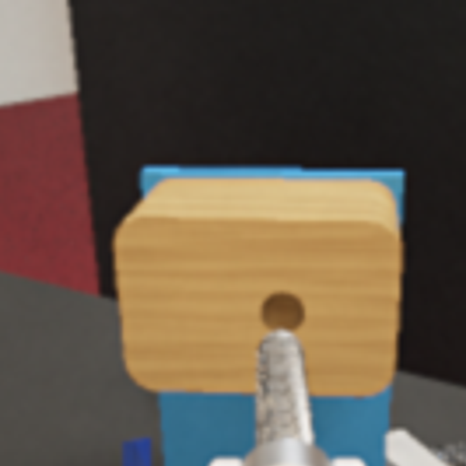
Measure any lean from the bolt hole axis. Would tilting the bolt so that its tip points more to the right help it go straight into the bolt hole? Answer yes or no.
yes
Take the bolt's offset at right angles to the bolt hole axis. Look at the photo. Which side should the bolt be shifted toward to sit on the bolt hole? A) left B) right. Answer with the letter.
A
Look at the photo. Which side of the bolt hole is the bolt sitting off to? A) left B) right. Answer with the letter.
B
